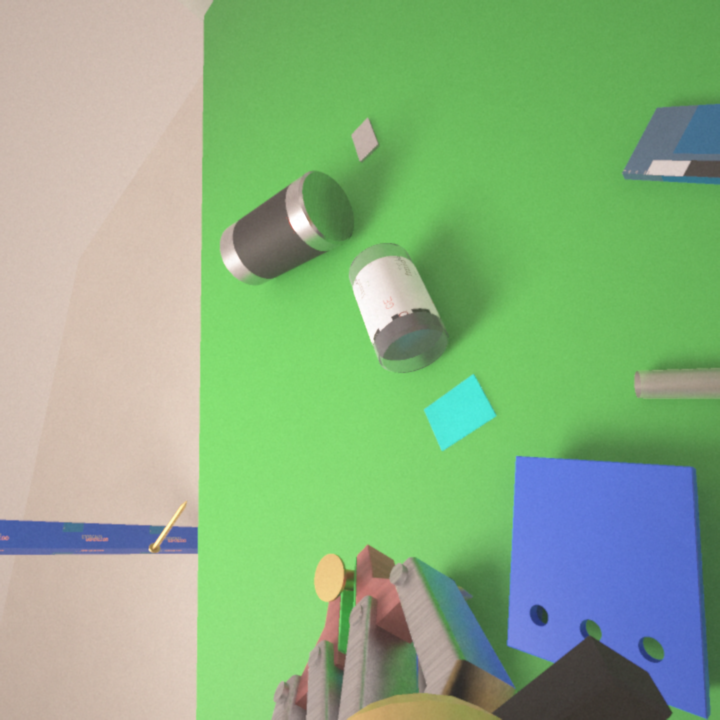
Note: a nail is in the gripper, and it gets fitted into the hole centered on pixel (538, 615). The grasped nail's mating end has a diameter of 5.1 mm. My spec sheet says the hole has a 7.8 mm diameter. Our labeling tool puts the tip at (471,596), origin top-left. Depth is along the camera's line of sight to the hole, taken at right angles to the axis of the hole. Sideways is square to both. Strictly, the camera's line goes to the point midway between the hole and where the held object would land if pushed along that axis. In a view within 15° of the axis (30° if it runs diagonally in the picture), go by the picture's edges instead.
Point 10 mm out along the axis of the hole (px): (528,617)
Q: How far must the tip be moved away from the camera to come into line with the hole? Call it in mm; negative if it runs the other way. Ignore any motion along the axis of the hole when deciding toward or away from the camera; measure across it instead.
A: -2.1
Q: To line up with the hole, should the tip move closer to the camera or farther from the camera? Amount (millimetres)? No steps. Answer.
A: Closer, 2.1 mm
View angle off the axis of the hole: 24 degrees
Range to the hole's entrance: 22.2 cm
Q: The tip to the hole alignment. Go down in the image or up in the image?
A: Down
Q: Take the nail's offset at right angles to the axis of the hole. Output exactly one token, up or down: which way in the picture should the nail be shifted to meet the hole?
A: down
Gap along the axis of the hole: 44.8 mm
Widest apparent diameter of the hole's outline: 23 px
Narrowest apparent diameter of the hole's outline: 18 px
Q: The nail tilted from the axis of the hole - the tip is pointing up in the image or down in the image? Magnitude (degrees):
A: Down, 8 degrees
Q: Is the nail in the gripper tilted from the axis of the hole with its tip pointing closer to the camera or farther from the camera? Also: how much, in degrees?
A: Closer, 1 degree
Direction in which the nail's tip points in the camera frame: [0.70, 0.39, 0.60]
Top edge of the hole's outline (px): (535,604)
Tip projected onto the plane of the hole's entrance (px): (525,589)
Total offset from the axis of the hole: 10.3 mm
